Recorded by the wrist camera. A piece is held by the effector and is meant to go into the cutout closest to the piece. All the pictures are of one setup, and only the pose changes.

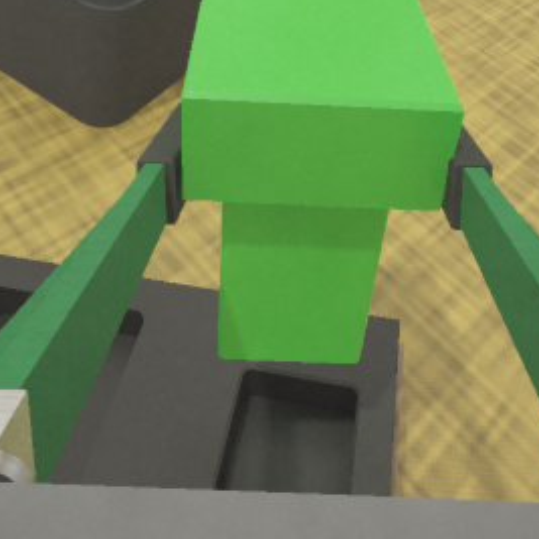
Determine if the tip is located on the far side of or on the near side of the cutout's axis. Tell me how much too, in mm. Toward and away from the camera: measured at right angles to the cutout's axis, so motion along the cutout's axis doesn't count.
far side, 11.4 mm

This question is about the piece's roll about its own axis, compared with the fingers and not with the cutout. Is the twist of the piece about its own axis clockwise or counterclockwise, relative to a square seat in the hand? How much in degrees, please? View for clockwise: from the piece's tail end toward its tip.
counterclockwise, 3 degrees
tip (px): (287,301)
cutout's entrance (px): (290,435)
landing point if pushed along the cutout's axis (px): (290,396)

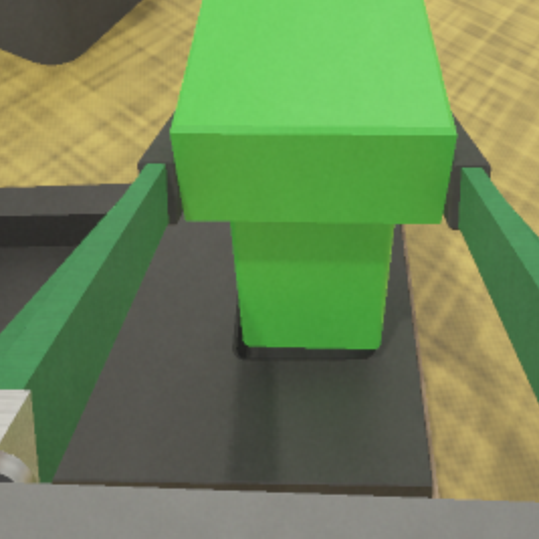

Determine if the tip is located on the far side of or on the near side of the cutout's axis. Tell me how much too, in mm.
near side, 3.7 mm

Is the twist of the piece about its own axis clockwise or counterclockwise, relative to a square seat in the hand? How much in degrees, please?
0 degrees
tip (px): (311,286)
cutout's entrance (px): (304,294)
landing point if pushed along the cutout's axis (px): (313,304)

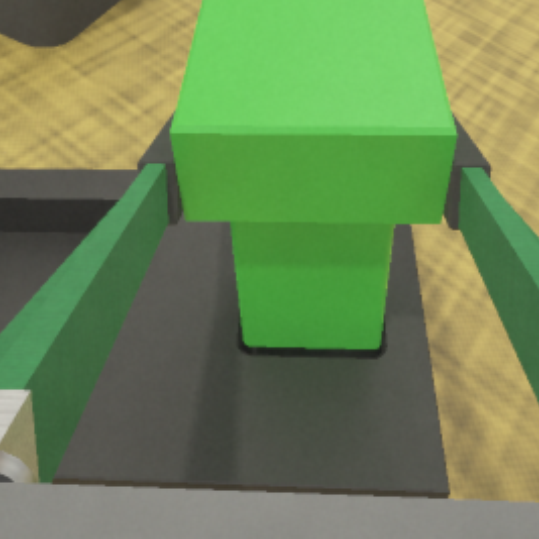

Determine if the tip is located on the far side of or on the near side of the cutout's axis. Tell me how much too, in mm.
0.0 mm

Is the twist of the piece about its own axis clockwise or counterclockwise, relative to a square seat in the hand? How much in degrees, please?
0 degrees
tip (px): (311,286)
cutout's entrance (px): (311,290)
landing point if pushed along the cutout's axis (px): (311,290)

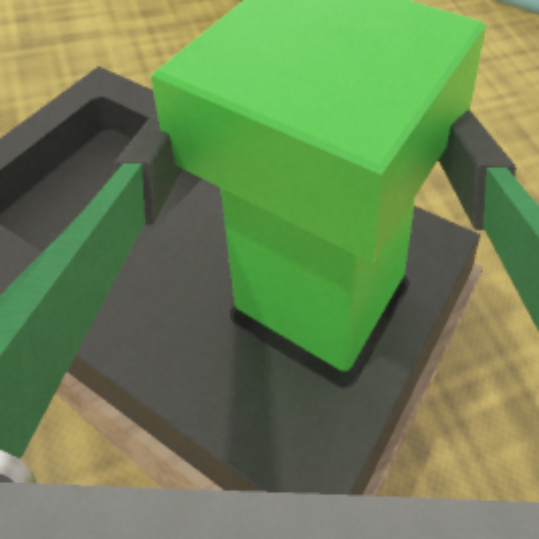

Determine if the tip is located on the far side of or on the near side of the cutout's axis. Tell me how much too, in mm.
0.0 mm

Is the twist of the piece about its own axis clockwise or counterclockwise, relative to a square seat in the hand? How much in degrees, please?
clockwise, 31 degrees
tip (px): (321,286)
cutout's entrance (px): (320,297)
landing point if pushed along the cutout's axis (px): (320,297)

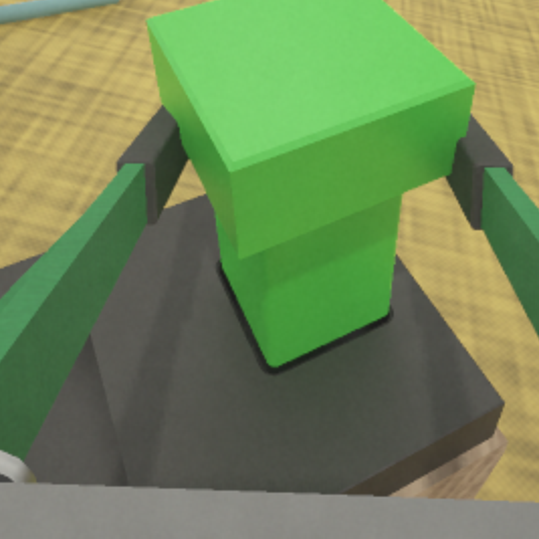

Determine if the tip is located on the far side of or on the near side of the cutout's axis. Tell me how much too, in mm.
0.0 mm

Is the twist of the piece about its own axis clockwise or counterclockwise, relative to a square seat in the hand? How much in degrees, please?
counterclockwise, 27 degrees
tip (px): (302,285)
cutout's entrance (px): (301,288)
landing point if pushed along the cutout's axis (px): (302,288)

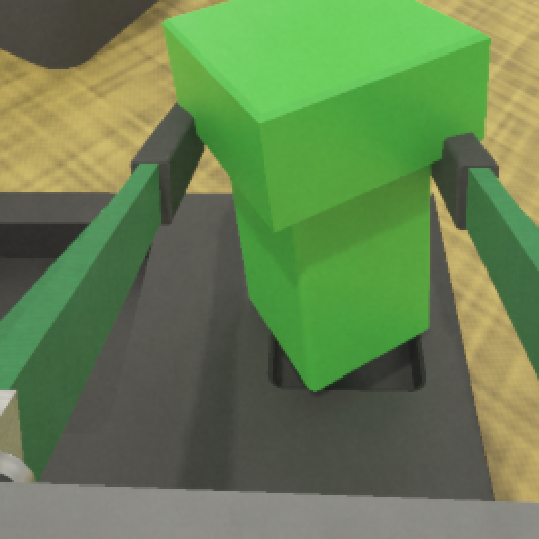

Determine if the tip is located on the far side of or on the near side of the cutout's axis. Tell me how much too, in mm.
far side, 0.4 mm

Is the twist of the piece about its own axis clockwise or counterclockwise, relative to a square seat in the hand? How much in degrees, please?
counterclockwise, 30 degrees
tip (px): (335,309)
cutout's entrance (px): (344,317)
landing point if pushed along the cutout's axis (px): (335,315)

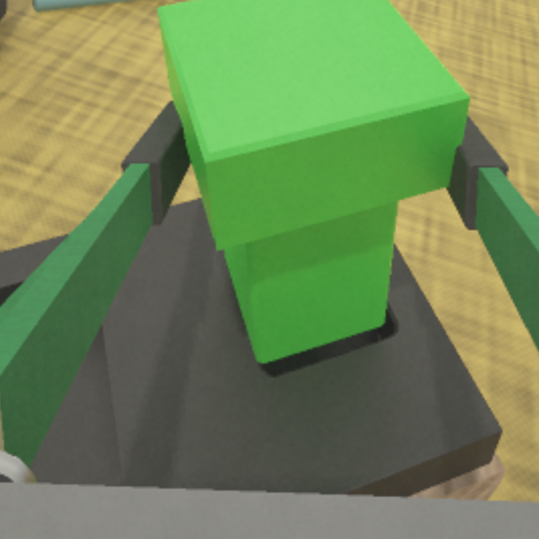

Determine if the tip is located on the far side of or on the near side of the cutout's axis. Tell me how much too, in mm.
near side, 0.1 mm

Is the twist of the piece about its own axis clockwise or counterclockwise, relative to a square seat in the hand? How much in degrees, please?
counterclockwise, 20 degrees
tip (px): (301,286)
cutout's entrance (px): (309,293)
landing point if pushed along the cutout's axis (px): (301,293)

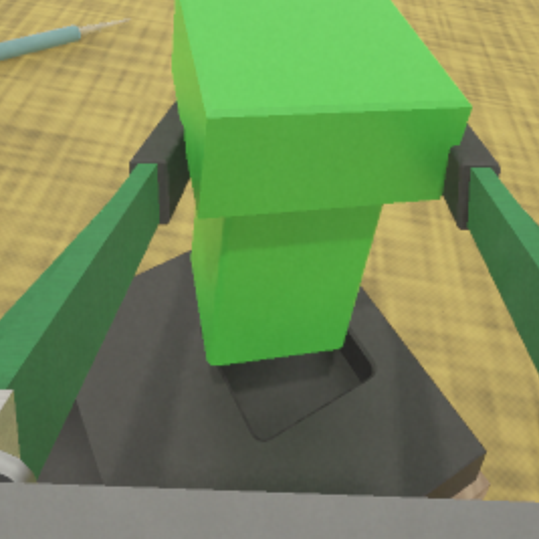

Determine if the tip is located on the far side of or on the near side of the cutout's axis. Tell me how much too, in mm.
far side, 3.2 mm

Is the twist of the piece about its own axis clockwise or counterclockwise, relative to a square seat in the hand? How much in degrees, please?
counterclockwise, 16 degrees
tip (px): (263,297)
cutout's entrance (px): (285,347)
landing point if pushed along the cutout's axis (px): (266,337)
